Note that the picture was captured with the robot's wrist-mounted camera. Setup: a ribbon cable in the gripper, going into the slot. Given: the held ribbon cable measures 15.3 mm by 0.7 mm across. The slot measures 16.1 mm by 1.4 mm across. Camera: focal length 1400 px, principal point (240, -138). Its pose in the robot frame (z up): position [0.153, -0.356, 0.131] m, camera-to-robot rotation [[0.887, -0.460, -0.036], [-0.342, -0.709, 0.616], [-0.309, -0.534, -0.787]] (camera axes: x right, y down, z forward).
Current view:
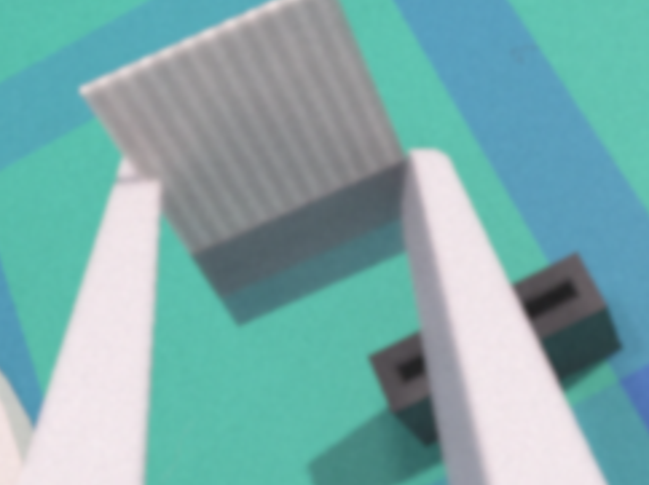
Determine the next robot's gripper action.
Tilt the ribbon cable's tail end 11° toward the bottom of the picture, pivoting on its tip. Shift the ribbon cable 6.5 mm to the right and 2.1 mm toward the top of the picture. Then slide it straight in.
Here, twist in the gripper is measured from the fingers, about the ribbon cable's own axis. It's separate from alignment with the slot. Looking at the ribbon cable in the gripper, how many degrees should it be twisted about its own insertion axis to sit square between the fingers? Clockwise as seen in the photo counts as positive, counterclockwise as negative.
16°
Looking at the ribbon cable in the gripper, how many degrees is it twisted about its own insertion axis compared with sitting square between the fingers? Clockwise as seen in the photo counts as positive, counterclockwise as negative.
-16°
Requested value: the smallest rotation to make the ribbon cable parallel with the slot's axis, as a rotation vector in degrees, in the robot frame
[11, -4, 0]
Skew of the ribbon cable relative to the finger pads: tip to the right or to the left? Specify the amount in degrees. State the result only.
right, 21°
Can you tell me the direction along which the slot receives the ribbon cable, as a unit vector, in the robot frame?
[0.00, 0.00, -1.00]
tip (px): (337, 277)
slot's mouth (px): (485, 331)
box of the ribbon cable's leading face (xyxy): [235, 228, 440, 327]
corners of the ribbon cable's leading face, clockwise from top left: (235, 318), (436, 228), (440, 236), (237, 327)
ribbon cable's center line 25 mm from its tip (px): (221, 65)
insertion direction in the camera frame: [0.31, 0.53, 0.79]
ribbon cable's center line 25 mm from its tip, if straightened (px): (222, 141)
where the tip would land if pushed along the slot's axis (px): (409, 363)
